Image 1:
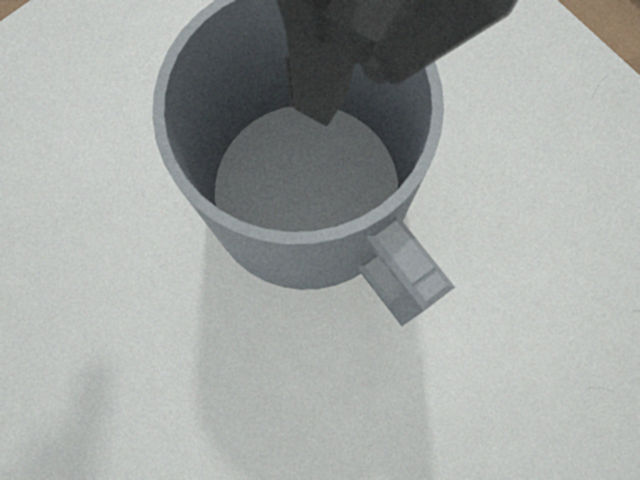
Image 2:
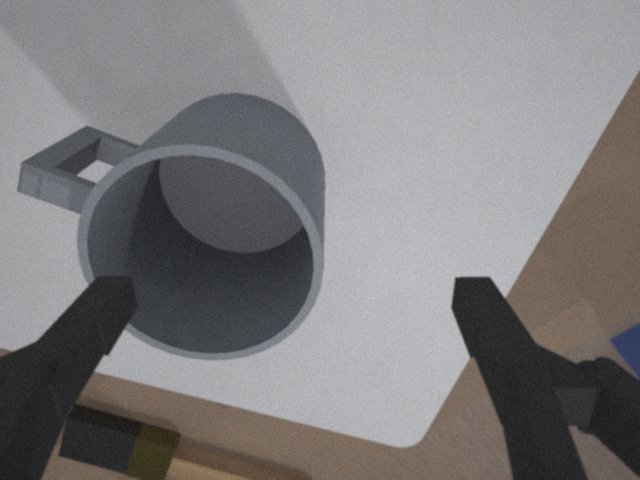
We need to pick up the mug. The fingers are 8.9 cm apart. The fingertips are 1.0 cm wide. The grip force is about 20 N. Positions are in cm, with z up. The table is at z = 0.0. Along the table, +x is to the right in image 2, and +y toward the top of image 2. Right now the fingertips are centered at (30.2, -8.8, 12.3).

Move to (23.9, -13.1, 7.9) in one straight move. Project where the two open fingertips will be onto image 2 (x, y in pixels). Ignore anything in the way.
(33, 323) and (255, 324)

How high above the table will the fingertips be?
7.9 cm

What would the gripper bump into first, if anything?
The mug

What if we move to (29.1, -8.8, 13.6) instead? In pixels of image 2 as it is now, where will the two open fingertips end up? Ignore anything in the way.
(74, 319) and (420, 320)

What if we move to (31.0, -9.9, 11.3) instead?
(177, 306) and (468, 307)

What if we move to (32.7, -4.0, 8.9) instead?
(230, 93) and (531, 92)

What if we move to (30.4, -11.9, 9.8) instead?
(177, 328) and (431, 329)

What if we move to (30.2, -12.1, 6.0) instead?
(199, 277) and (410, 277)

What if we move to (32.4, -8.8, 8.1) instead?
(238, 229) and (490, 229)

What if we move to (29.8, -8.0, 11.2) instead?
(128, 250) and (432, 250)
